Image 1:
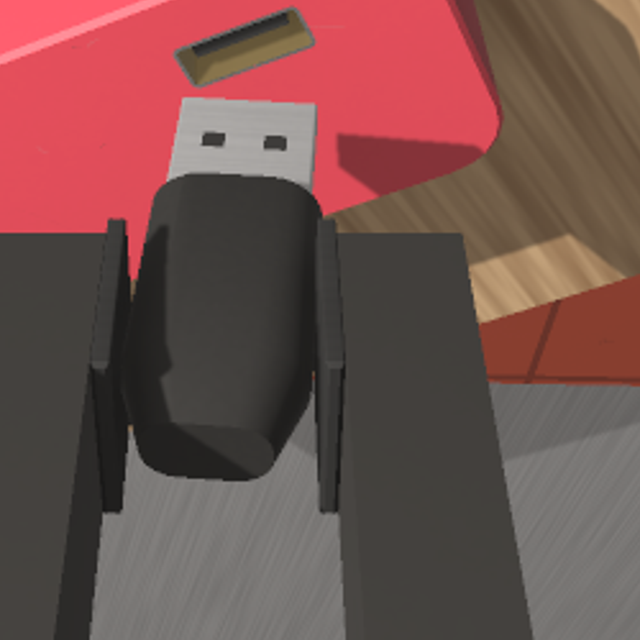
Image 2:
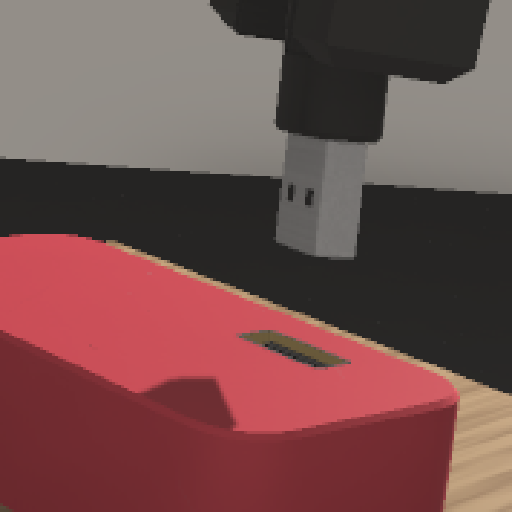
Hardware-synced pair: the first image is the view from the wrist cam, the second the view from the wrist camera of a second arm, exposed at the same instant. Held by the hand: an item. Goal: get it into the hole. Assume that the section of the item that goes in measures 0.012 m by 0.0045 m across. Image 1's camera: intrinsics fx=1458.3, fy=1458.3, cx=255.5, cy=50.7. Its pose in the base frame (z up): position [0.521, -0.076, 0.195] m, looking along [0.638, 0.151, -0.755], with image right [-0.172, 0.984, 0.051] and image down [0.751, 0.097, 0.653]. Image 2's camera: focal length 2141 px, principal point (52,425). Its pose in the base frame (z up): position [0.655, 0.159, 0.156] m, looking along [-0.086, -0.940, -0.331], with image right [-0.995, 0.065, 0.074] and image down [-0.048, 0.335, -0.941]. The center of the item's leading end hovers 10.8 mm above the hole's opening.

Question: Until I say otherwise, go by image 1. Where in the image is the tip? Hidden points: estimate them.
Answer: (250,118)

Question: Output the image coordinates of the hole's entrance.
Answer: (244,48)

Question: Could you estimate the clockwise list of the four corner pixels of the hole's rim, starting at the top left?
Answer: (175,52), (293,8), (313,43), (196,86)

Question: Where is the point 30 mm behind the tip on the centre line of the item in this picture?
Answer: (214,383)

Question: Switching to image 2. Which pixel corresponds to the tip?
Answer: (313,250)

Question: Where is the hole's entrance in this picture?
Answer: (293,348)

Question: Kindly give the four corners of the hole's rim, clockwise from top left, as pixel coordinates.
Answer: (238,335), (270,330), (349,362), (317,368)

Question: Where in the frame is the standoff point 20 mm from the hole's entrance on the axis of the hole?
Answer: (314,164)

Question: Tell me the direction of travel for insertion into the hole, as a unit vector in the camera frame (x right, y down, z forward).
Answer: [-0.07, 0.94, 0.33]

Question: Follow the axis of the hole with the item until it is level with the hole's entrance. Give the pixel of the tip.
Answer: (302,349)

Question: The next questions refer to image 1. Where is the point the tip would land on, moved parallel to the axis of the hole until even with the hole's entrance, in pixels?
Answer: (244,40)

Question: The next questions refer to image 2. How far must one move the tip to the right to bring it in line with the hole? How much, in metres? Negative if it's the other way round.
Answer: -0.0009

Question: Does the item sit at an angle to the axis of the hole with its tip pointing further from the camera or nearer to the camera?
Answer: nearer

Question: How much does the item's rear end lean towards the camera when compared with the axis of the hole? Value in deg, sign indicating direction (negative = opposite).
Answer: -8

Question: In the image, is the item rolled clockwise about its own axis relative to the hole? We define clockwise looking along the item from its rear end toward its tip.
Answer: yes
